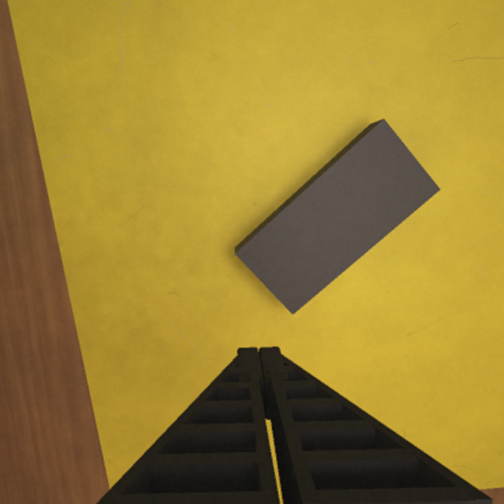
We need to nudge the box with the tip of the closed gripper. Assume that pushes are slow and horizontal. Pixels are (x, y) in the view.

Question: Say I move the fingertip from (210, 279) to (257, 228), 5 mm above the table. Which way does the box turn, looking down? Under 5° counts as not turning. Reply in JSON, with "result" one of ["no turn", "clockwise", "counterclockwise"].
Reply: {"result": "clockwise"}
